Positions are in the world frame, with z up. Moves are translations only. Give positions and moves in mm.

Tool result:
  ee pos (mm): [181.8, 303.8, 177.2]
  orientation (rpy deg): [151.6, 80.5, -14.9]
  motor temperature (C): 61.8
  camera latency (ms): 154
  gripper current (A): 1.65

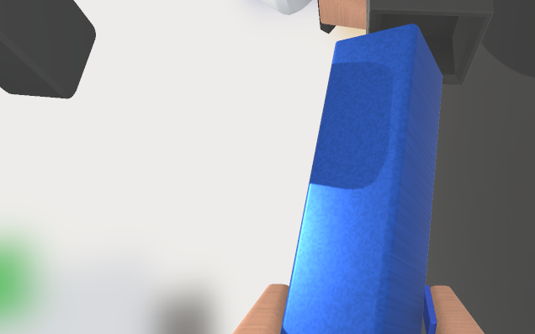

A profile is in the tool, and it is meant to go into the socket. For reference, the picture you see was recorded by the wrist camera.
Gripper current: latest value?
1.65 A
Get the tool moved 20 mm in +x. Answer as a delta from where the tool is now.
[20.0, 0.0, 0.0]
